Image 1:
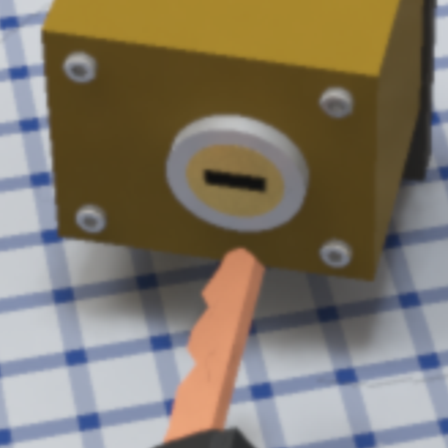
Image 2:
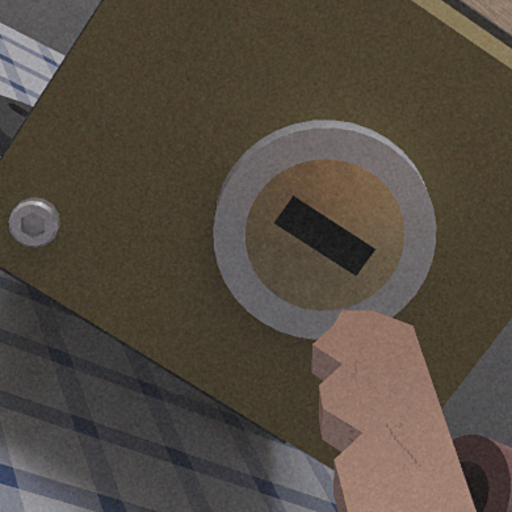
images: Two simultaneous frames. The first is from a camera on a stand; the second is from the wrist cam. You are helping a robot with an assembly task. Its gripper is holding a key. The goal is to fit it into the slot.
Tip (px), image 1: (239, 255)
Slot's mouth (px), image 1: (235, 180)
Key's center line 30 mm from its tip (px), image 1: (194, 424)
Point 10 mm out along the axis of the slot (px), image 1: (218, 231)
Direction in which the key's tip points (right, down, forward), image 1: [0.10, -0.64, 0.76]
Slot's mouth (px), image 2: (324, 236)
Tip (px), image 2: (356, 324)
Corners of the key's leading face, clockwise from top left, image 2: (341, 310), (372, 310), (371, 337), (340, 337)
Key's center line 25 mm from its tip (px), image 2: (395, 488)
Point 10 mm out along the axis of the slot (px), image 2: (330, 275)
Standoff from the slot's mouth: 12.4 mm
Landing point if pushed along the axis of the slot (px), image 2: (346, 270)
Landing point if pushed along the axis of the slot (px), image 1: (259, 192)
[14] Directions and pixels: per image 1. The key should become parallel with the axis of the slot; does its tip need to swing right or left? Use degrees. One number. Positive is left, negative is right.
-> -2
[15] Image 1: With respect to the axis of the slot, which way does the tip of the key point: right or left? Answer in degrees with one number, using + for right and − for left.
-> -2
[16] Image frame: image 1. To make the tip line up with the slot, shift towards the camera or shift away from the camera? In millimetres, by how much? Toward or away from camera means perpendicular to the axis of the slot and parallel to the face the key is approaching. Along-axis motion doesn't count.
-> Towards, 0.7 mm
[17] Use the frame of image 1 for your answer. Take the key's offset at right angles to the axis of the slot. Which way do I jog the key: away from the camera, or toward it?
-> toward
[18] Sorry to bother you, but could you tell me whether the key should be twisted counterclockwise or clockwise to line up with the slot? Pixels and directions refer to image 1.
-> Clockwise
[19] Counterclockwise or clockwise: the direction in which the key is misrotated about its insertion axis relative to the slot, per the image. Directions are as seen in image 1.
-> counterclockwise
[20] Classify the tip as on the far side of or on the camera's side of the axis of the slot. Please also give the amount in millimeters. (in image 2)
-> Far side, 3.5 mm
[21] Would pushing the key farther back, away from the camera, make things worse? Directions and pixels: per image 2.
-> Yes
